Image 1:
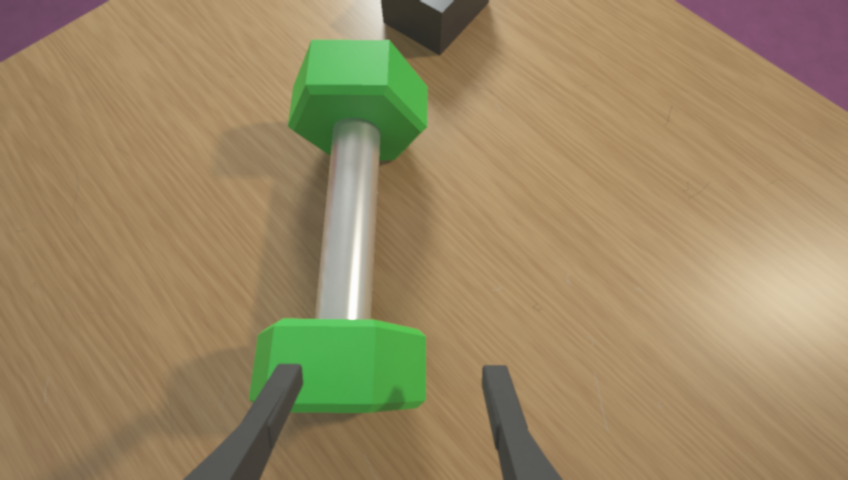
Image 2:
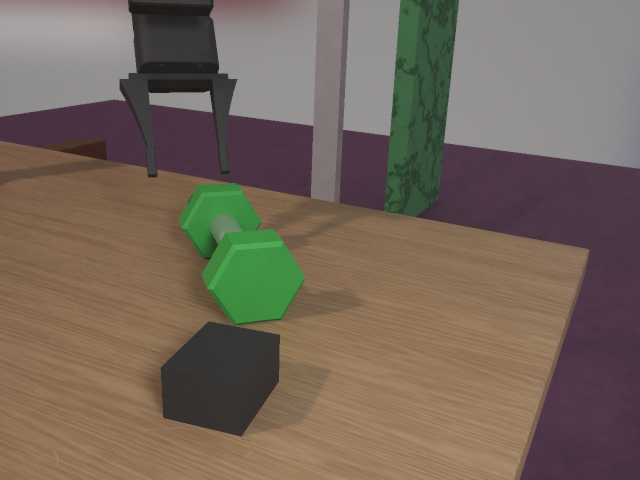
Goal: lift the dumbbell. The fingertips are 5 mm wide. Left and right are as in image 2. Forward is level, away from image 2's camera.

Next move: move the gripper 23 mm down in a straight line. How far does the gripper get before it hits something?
About 11 mm
